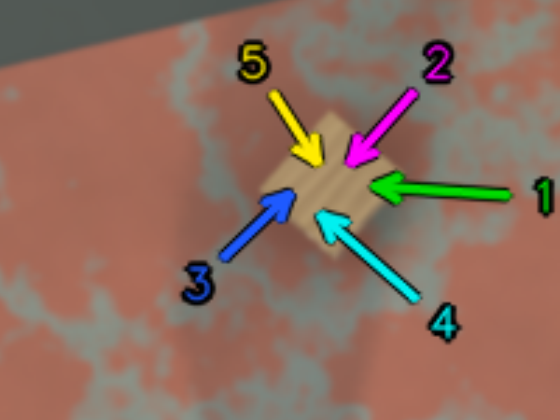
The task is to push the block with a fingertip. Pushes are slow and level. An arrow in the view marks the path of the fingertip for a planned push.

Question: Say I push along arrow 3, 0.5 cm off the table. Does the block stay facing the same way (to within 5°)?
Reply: No
